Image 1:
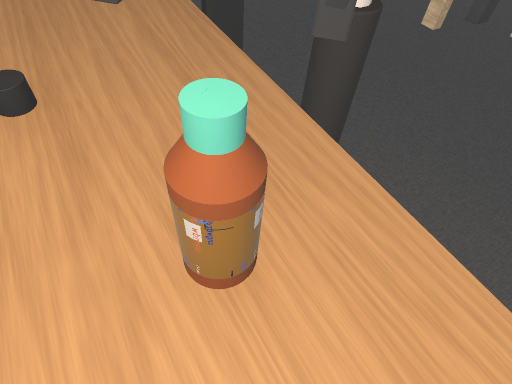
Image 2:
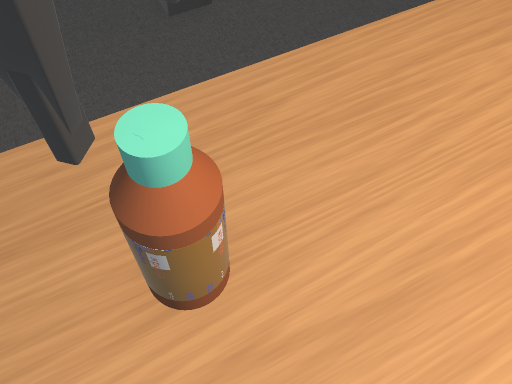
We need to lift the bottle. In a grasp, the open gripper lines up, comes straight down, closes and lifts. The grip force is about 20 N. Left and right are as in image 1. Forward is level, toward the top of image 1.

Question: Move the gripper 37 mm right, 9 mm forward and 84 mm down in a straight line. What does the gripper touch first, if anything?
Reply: The bottle
